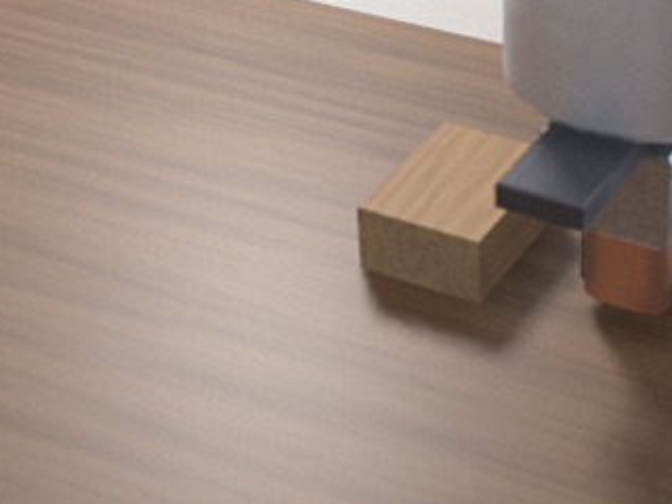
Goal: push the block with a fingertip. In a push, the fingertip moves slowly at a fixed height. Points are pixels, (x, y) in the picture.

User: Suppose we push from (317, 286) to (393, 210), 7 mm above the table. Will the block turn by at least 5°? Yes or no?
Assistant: Yes
